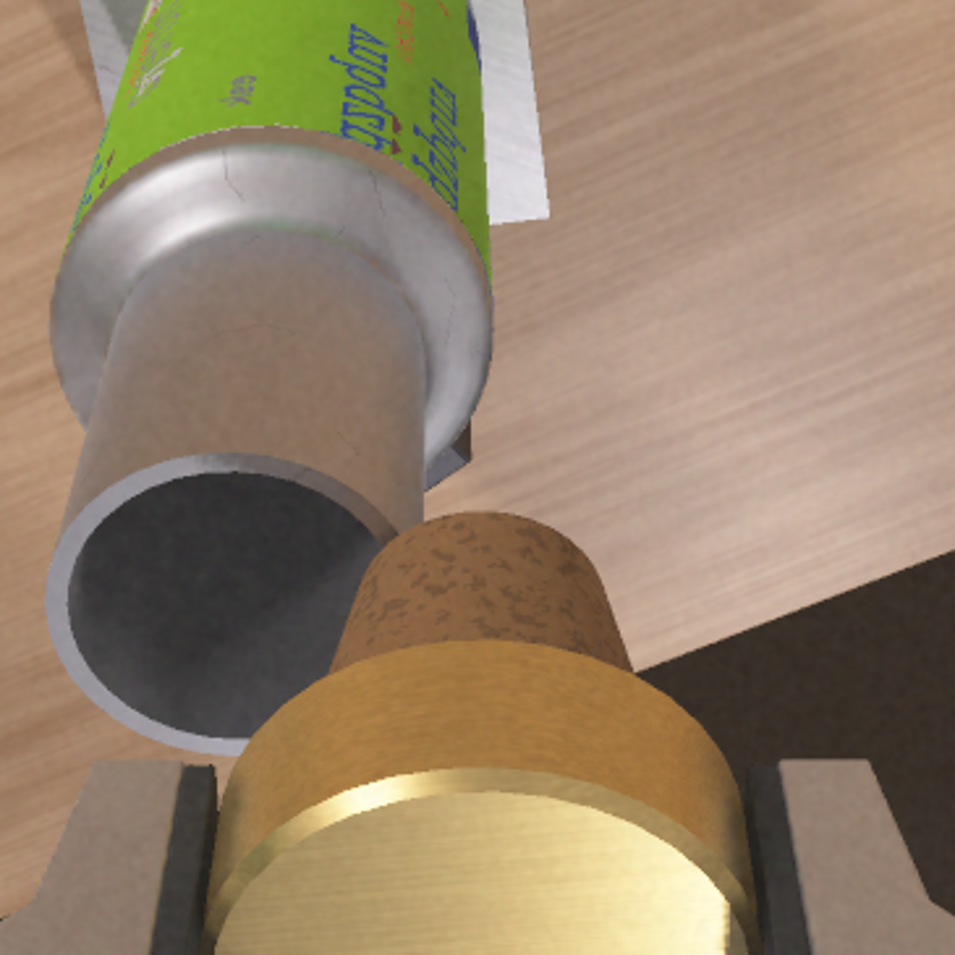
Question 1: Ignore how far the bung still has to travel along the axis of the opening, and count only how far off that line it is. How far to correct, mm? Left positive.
20 mm

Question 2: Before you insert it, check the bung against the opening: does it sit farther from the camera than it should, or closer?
Closer

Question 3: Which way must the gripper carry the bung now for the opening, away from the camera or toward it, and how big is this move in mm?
Away from the camera, 1 mm.

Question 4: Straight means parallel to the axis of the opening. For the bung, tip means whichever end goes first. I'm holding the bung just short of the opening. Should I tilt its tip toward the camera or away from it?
Away from the camera.
